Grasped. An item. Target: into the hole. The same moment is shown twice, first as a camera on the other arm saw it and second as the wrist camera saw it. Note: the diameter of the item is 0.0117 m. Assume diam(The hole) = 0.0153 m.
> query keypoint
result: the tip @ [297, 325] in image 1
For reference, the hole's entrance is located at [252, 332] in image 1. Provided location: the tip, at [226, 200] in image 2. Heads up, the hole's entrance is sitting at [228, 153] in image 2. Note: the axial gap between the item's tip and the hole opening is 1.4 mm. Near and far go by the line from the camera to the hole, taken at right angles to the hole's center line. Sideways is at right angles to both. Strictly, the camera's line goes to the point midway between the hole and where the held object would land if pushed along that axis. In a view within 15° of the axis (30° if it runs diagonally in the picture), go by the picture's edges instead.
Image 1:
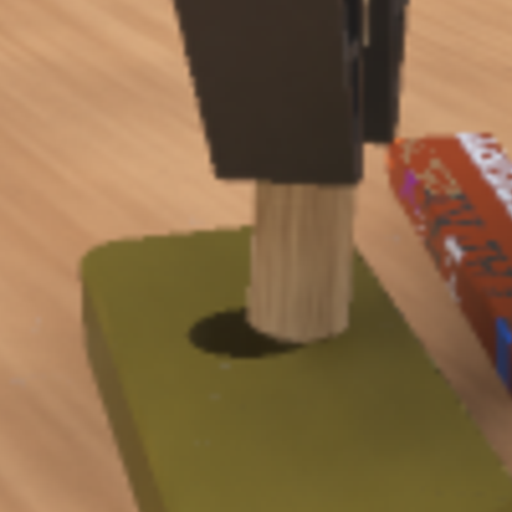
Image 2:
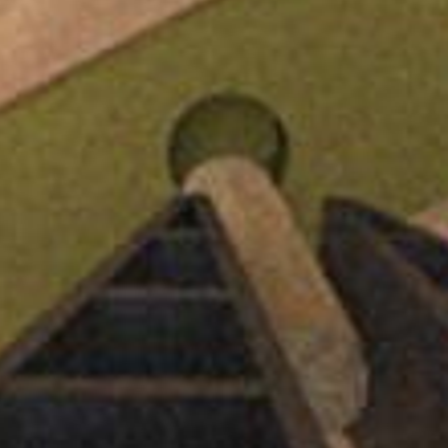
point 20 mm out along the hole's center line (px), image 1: [245, 171]
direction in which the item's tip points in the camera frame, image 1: [-0.05, 0.97, 0.24]
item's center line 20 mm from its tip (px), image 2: [255, 269]
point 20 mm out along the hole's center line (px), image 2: [252, 199]
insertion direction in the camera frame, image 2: [0.01, -0.32, 0.95]
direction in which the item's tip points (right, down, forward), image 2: [-0.03, -0.39, 0.92]
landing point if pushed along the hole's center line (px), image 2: [225, 197]
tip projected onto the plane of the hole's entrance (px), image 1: [298, 336]
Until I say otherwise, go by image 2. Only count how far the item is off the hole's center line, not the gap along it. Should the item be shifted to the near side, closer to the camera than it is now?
Yes
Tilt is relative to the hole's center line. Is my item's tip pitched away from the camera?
No.
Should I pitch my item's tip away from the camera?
Yes.
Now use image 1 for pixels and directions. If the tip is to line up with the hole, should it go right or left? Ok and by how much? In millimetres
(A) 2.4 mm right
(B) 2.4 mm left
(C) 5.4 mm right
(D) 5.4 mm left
D
